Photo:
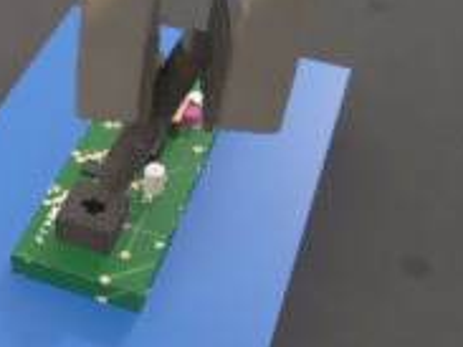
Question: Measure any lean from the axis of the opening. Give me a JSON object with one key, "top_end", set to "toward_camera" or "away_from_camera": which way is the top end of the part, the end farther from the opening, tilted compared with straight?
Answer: {"top_end": "toward_camera"}
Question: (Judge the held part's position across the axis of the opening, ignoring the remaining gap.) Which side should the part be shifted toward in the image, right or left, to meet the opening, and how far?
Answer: Left, 1.7 mm
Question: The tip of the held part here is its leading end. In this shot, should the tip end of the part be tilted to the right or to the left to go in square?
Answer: It should be tilted to the right.
